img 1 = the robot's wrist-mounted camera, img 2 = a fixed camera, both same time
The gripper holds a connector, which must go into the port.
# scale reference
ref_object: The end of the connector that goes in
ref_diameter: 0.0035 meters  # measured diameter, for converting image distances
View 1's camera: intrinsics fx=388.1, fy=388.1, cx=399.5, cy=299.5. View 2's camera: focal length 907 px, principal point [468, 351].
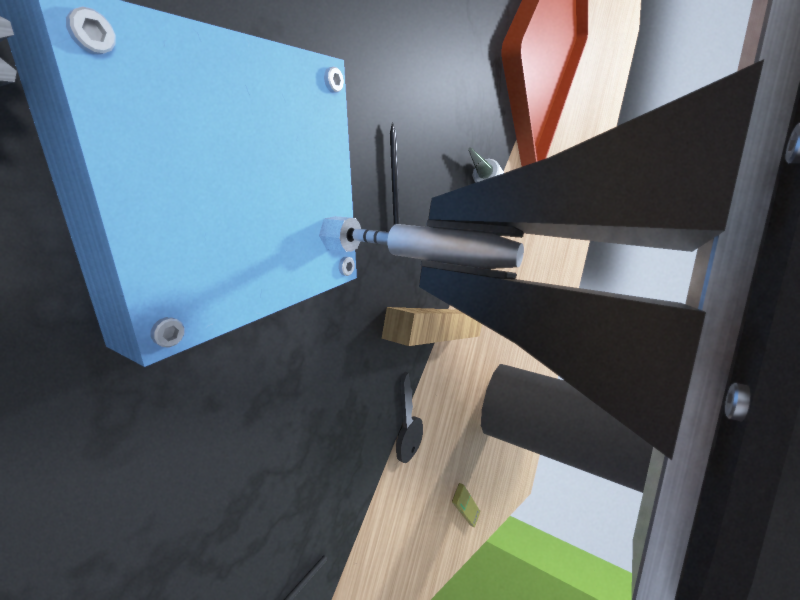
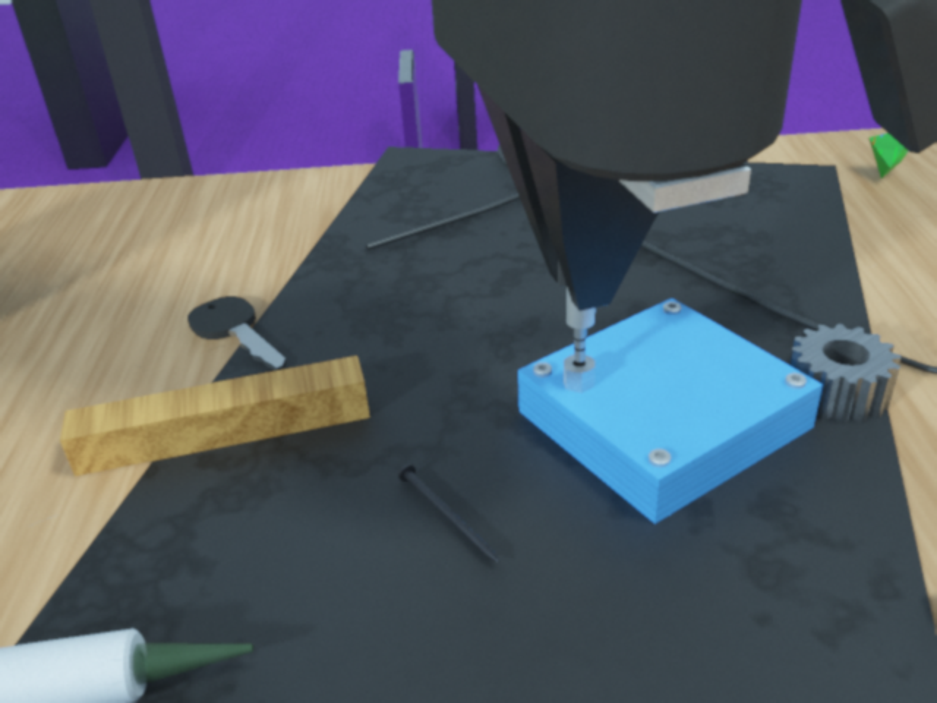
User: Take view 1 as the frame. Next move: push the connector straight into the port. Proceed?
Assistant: Yes. It's lined up and straight, so push it straight in.
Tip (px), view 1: [355, 234]
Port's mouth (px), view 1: [351, 234]
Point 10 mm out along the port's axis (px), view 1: [379, 238]
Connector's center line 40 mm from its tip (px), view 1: [490, 251]
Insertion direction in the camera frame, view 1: [-0.84, -0.18, 0.51]
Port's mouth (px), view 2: [579, 363]
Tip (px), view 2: [579, 359]
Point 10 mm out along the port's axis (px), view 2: [579, 336]
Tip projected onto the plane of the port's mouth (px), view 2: [579, 363]
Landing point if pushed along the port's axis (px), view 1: [351, 233]
